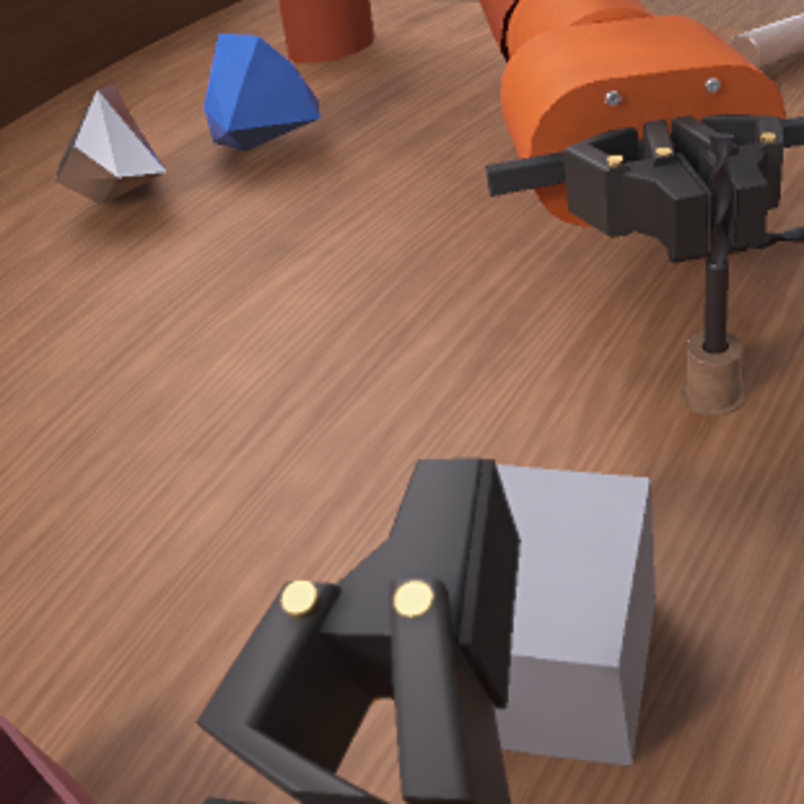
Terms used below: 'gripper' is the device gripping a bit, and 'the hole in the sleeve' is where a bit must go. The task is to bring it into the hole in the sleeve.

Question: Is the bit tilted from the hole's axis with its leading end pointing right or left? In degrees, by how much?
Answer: 0 degrees
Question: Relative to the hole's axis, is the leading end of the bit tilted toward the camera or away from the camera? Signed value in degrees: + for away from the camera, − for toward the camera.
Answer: 0
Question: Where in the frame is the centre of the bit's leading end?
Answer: [714, 347]
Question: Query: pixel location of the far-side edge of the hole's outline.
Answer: [715, 337]
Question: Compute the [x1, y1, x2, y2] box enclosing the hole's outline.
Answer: [702, 337, 728, 354]
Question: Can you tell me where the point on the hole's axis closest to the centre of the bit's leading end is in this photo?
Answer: [715, 345]
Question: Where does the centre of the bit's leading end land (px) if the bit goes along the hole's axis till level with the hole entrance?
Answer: [714, 347]
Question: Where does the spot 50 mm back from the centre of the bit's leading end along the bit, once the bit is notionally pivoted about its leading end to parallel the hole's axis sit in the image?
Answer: [720, 212]
